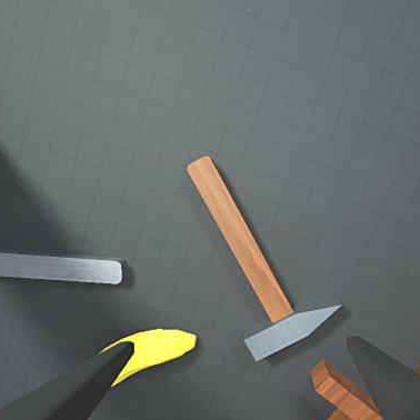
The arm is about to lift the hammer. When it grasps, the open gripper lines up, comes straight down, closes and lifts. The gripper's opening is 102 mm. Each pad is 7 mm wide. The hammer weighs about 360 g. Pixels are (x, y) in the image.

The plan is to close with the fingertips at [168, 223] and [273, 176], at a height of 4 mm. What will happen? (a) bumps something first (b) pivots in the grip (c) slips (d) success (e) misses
b
